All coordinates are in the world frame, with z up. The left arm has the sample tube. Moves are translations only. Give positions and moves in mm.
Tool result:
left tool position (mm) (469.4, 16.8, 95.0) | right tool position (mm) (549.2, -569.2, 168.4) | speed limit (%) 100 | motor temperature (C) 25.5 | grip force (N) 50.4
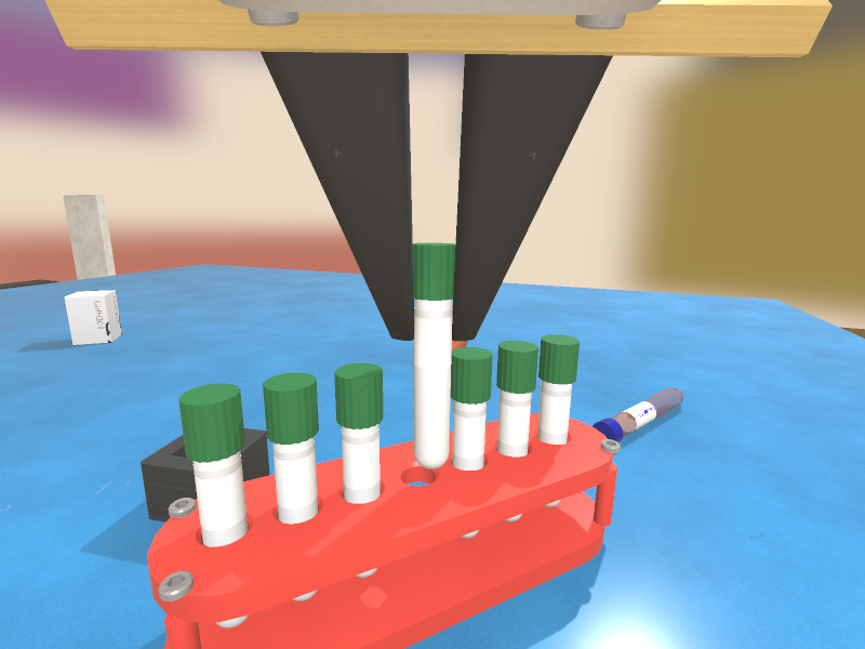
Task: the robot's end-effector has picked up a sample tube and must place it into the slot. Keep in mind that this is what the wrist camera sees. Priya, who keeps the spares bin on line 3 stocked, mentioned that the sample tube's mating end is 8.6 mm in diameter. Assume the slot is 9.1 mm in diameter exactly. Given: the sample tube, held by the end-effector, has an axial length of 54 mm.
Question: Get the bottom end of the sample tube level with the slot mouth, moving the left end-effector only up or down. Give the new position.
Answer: (469.4, 16.8, 90.5)

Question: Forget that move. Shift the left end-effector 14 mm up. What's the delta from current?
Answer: (0.0, 0.0, 14.0)
